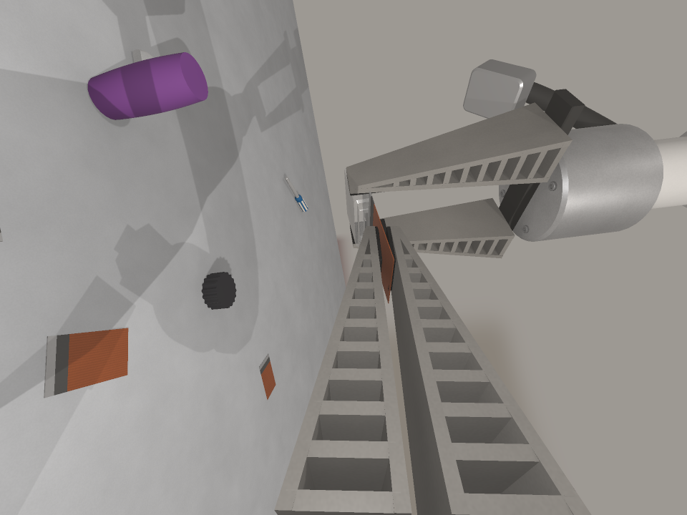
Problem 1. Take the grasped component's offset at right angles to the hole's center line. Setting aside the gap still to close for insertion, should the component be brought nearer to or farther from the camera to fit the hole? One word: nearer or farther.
farther

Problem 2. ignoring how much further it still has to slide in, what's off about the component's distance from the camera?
it's too close

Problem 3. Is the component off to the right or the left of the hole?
It's off to the right.

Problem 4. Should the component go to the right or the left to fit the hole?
It should go to the left.

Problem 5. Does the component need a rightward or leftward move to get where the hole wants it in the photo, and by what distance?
Leftward, 4.1 mm

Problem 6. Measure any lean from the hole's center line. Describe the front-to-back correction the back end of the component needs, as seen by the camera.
Leaning away from the camera
